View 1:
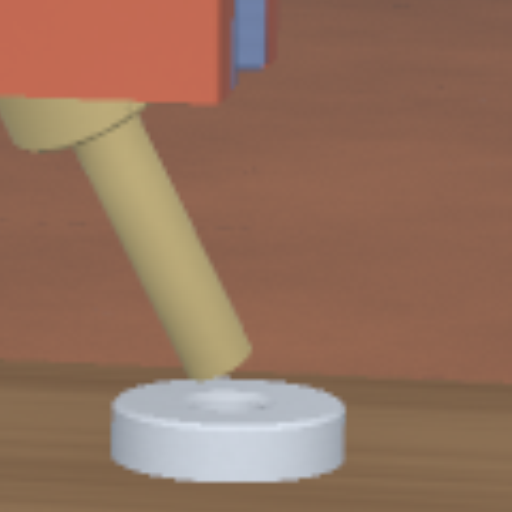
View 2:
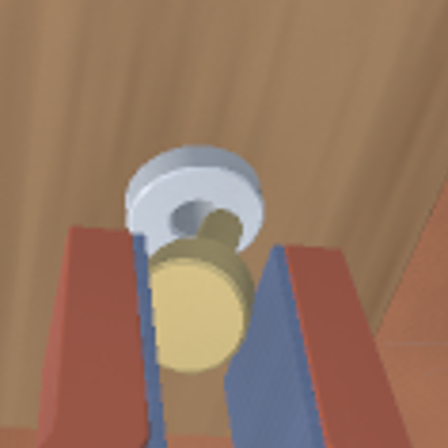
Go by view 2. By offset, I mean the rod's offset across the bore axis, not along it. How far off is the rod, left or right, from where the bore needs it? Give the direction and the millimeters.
3.0 mm right

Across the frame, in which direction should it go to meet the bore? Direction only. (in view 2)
left

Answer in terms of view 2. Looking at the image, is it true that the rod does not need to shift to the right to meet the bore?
Yes

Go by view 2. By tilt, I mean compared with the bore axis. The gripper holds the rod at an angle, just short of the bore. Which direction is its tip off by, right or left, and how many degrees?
Right, 10 degrees

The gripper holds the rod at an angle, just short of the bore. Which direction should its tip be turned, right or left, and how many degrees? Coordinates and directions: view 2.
Left, 10 degrees

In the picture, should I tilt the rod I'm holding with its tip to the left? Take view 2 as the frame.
Yes

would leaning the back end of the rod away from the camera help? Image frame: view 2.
yes

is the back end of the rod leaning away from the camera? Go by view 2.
no

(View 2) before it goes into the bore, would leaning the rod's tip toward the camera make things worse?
no
